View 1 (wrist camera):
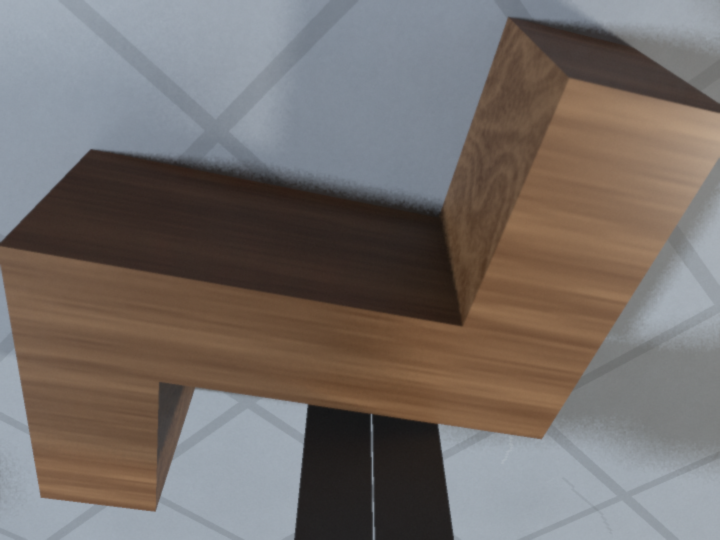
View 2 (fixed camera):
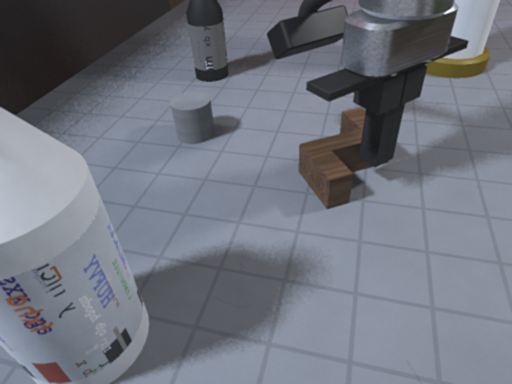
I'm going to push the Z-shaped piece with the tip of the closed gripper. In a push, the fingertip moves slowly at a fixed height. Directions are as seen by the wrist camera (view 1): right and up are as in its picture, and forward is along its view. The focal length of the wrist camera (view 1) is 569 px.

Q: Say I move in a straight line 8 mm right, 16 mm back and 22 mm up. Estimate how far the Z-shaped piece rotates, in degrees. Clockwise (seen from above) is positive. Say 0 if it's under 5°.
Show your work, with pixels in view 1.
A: The push goes from [371, 418] to [429, 297].
In view 1, it goes mostly up.
The center of mass is at [312, 291]. Projected to the push's height, it's at [310, 310].
The push's line passes right of the center of mass.
Pushing up, right of the center of mass, turns it counterclockwise.
Answer: -20

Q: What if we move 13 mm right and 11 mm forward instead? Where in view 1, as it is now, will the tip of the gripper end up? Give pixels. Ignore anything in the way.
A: [435, 405]

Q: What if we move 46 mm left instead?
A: [109, 418]

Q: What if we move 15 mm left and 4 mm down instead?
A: [284, 444]
